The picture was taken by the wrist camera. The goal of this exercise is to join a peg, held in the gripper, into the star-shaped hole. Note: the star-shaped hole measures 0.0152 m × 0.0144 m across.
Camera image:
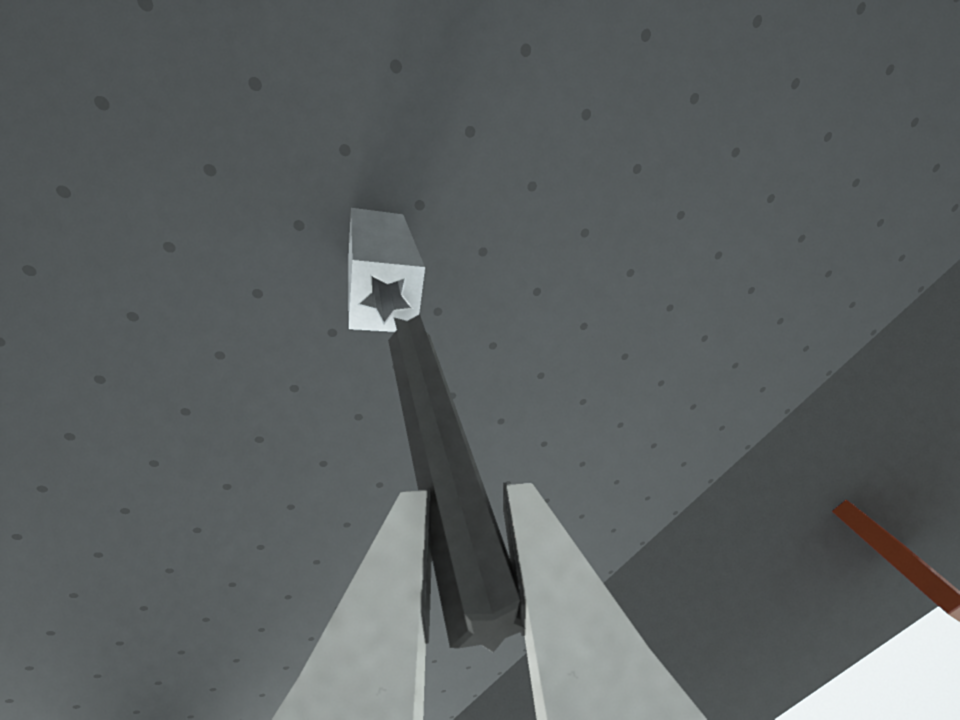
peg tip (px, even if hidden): (408, 330)
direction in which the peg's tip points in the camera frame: [-0.25, -0.52, 0.82]
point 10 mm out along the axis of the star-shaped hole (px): (388, 312)
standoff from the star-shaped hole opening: 6.9 mm
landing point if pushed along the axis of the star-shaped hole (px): (405, 320)

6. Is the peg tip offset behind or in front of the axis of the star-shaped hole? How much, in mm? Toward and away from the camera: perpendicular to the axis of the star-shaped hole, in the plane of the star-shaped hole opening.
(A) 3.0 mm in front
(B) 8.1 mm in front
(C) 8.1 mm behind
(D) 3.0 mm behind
C

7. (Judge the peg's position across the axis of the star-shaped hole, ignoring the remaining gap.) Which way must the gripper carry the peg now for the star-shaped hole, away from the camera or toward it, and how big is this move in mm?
Toward the camera, 8.1 mm.

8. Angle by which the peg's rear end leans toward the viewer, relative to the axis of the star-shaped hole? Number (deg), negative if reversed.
-1

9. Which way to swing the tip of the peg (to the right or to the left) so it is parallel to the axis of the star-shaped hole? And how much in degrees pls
right, 1°

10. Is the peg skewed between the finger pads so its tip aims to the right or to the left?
left

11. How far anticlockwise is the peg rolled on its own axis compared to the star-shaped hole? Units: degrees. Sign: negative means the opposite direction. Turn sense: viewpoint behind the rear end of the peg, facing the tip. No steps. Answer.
12

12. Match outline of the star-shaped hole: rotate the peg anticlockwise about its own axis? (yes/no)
no
